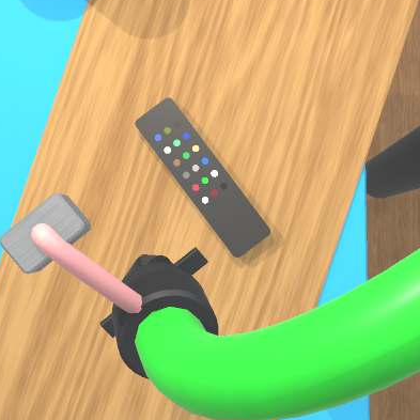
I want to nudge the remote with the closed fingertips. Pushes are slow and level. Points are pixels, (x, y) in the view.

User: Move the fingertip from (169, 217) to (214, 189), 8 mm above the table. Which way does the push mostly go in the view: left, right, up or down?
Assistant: right

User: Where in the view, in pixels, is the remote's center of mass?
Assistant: (203, 178)

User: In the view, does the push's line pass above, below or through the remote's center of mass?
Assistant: Below it

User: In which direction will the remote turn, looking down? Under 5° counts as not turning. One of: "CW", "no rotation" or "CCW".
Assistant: CCW
